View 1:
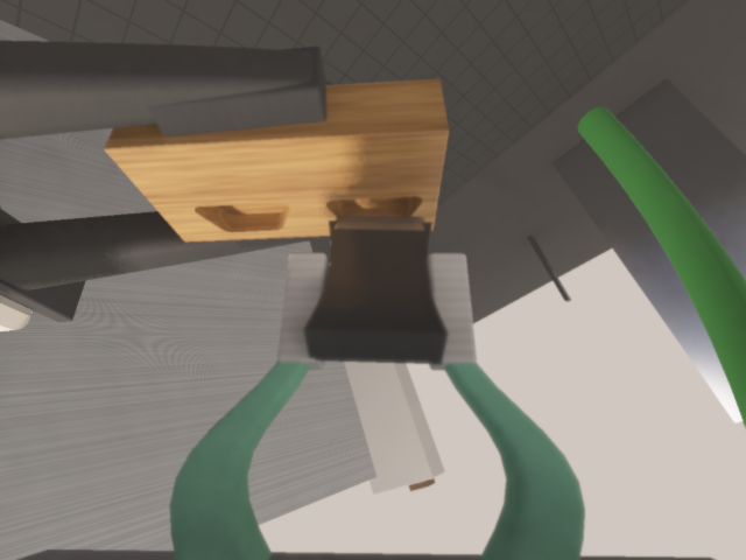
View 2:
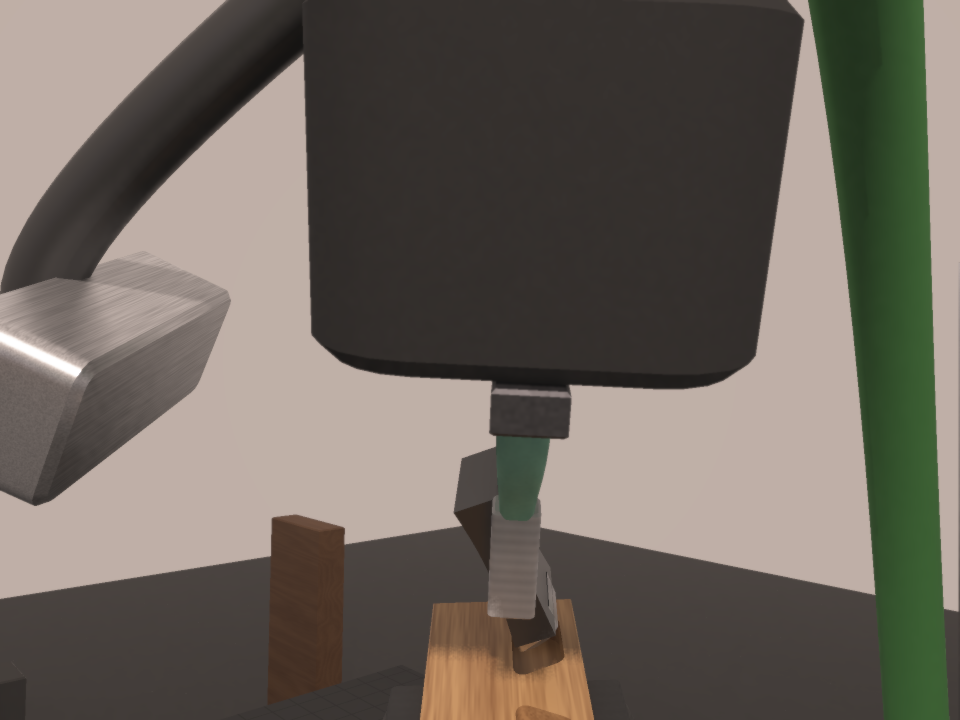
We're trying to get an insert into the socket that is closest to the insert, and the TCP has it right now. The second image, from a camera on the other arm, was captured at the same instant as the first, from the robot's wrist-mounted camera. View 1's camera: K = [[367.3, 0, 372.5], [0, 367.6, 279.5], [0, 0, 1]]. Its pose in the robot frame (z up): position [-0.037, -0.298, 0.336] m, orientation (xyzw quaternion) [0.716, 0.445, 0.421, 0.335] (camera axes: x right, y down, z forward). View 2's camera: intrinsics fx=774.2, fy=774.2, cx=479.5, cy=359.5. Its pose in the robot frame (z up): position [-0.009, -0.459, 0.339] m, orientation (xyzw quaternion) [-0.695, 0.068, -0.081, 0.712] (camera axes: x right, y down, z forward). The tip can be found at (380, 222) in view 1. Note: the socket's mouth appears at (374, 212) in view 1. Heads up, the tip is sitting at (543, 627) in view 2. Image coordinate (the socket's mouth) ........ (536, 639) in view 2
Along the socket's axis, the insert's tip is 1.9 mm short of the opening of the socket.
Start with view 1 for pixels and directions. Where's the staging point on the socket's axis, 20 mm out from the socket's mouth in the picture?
(376, 285)

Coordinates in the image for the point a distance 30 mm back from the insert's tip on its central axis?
(376, 313)

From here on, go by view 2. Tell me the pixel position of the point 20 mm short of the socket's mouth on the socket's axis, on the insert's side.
(534, 554)

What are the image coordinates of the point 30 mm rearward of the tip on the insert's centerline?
(491, 509)

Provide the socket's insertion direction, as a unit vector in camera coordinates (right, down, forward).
[0.04, 0.97, 0.26]

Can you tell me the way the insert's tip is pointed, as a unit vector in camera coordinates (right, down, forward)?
[0.37, 0.89, 0.28]

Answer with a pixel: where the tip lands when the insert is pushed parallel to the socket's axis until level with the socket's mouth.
(543, 635)

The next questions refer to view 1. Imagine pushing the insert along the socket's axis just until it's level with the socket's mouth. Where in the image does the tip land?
(379, 216)

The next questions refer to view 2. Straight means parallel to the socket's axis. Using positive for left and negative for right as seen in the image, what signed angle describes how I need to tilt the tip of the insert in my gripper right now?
19°

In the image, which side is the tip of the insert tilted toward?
Right

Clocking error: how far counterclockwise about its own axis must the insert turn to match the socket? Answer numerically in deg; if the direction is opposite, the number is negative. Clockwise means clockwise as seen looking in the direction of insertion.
3

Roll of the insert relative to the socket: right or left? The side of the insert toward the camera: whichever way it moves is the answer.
left

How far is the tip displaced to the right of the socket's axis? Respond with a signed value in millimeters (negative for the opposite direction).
1.5

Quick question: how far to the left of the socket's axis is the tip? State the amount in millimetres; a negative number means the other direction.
-1.5

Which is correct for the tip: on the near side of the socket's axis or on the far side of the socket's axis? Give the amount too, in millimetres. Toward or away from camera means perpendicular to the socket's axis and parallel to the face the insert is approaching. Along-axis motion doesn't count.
far side, 1.3 mm

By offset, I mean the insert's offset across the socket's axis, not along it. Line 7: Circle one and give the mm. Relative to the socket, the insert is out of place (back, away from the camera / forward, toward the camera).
Back, away from the camera, 1.3 mm

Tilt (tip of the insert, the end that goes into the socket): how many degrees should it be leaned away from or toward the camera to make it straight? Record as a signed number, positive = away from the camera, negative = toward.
-3°

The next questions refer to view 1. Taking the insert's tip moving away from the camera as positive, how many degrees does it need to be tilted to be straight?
-19°

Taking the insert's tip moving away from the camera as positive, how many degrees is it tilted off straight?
19°

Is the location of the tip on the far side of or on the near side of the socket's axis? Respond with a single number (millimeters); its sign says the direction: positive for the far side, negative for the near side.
1.6

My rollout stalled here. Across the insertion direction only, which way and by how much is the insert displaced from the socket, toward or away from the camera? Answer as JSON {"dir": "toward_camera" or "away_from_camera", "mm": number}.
{"dir": "away_from_camera", "mm": 1.6}
